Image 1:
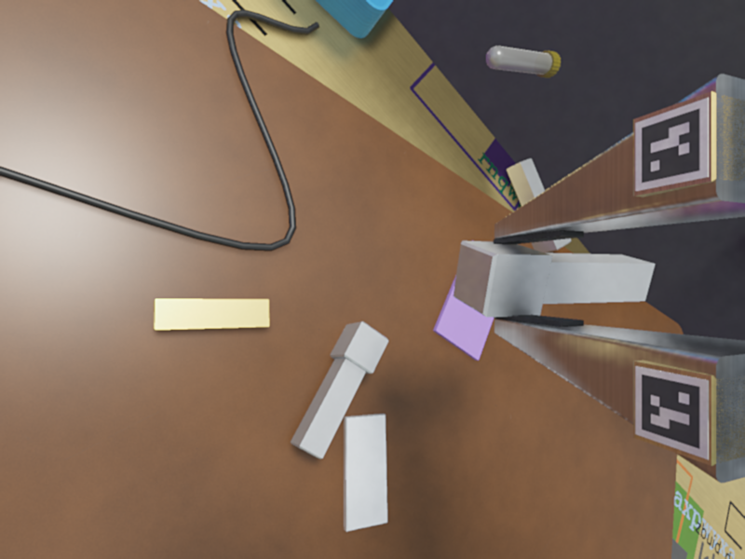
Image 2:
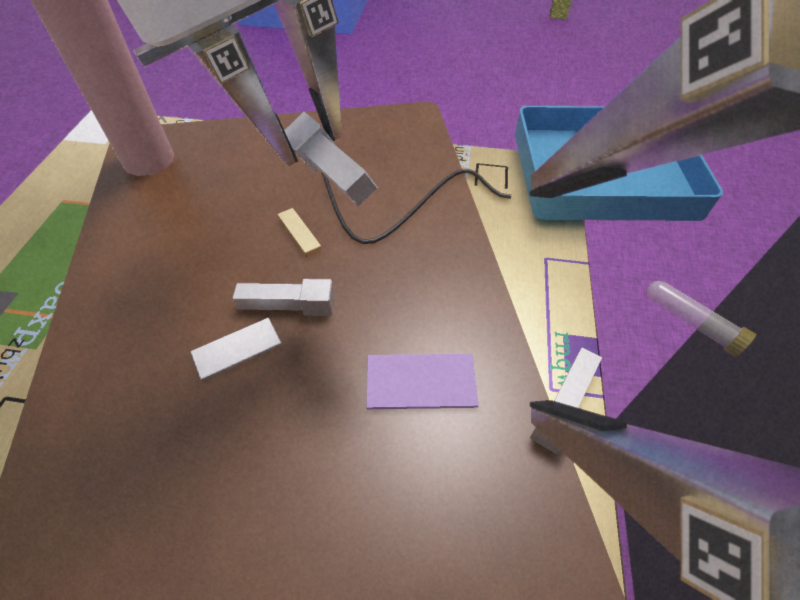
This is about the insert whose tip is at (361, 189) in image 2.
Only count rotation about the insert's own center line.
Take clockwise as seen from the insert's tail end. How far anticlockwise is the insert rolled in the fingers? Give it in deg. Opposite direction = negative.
-16
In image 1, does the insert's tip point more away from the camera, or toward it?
Away
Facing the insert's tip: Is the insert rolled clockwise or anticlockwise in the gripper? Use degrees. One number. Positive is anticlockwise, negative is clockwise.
16
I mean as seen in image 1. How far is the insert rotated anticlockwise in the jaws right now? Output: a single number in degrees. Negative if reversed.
-16
